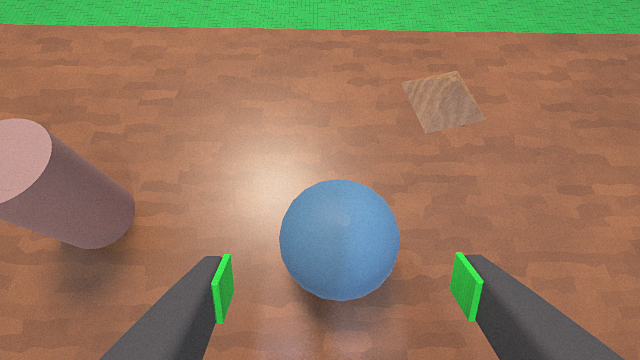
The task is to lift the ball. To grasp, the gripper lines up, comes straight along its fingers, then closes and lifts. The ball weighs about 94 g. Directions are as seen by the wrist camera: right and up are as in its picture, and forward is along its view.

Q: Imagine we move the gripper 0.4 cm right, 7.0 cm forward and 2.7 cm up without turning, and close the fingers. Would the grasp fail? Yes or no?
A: Yes

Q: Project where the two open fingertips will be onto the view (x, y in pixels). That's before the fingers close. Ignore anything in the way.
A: (274, 186) and (406, 186)

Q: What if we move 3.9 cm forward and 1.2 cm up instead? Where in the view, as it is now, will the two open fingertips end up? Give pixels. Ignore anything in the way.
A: (256, 220) and (416, 219)

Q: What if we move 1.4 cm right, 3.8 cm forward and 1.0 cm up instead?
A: (288, 225) and (449, 224)
